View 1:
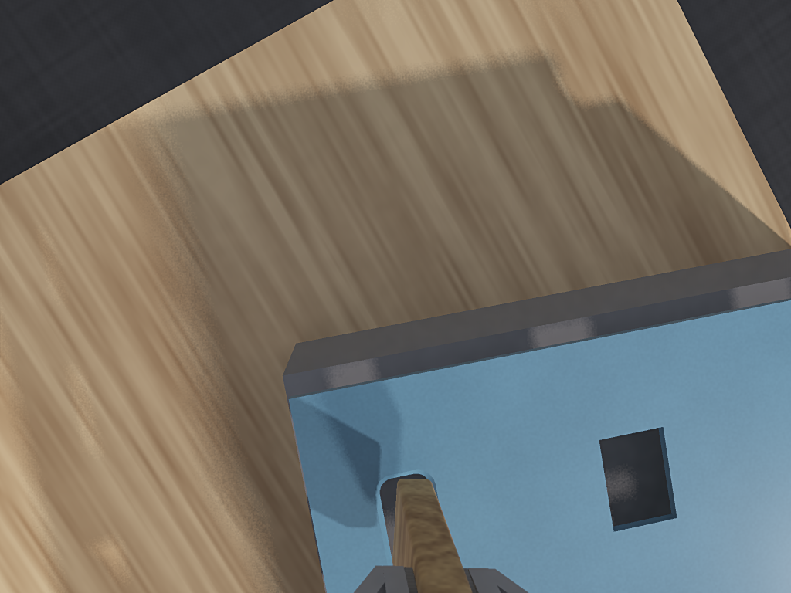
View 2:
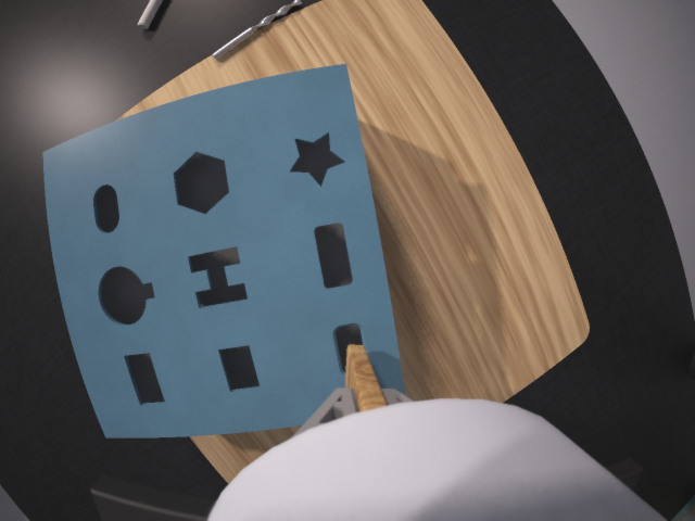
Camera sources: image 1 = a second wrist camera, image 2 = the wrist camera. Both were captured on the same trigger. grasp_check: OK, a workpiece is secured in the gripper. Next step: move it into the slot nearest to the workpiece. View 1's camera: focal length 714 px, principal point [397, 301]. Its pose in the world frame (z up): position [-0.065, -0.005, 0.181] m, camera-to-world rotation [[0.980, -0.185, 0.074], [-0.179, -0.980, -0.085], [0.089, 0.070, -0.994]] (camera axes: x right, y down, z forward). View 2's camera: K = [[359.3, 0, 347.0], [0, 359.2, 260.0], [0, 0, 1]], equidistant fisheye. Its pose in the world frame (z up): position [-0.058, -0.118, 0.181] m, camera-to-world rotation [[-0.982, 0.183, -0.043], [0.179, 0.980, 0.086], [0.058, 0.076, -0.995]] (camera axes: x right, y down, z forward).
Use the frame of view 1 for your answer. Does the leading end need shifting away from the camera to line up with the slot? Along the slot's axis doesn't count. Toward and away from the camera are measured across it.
yes
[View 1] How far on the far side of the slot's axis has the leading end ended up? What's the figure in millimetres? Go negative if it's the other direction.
-4
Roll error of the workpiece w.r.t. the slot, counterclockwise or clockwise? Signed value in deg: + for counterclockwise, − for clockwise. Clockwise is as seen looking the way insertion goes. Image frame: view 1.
-14
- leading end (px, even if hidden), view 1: [412, 522]
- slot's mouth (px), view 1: [412, 527]
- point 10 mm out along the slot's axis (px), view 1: [417, 546]
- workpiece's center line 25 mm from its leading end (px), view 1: [425, 578]
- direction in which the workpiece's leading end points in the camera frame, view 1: [-0.07, -0.07, 0.99]
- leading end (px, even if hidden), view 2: [354, 365]
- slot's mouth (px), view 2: [351, 351]
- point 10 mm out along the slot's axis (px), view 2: [353, 358]
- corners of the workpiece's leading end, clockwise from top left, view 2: [348, 345], [363, 346], [360, 384], [346, 383]
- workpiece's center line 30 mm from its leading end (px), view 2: [362, 395]
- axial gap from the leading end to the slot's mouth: 7 mm
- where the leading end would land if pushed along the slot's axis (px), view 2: [353, 359]
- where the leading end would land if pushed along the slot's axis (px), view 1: [408, 509]
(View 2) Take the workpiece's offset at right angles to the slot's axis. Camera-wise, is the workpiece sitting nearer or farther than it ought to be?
farther
